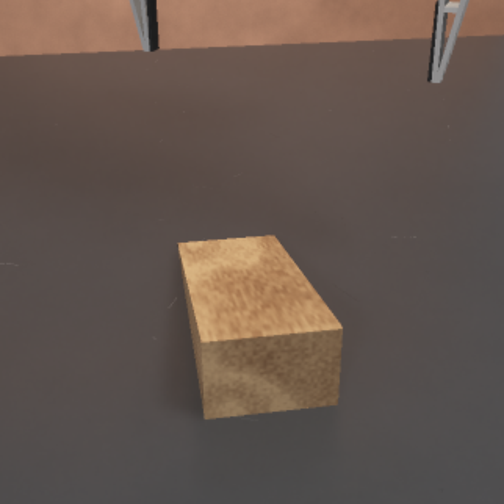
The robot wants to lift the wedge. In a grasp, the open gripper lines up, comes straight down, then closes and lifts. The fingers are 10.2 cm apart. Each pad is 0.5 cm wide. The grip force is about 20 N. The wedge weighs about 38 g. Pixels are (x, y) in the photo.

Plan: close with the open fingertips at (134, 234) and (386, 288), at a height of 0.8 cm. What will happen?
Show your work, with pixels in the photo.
Way in: clear.
The fingers overlap it by 0.4 cm from their tips.
They meet a corner or a slope.
That's too steep for friction to hold.
Answer: It slips out of the fingers as they lift.
